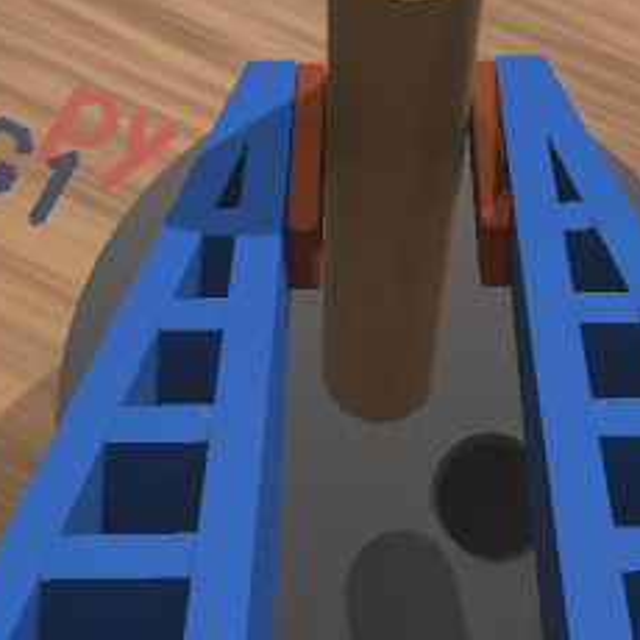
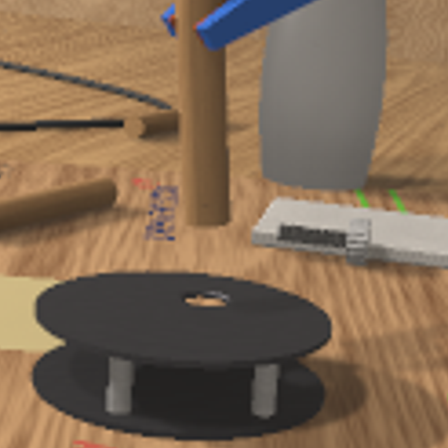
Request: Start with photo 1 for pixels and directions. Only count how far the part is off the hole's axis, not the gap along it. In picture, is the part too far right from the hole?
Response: No
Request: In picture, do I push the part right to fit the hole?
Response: Yes
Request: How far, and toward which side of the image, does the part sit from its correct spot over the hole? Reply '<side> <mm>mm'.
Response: left 10.6mm
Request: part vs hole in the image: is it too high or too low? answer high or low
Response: high
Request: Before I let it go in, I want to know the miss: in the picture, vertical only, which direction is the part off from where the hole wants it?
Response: Up
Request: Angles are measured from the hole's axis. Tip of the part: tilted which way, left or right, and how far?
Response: 2° to the left
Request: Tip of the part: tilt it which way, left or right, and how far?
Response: 2° to the right
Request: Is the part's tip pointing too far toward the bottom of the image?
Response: Yes
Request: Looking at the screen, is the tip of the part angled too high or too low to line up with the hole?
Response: Too low
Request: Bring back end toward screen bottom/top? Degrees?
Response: Toward screen bottom, 6°
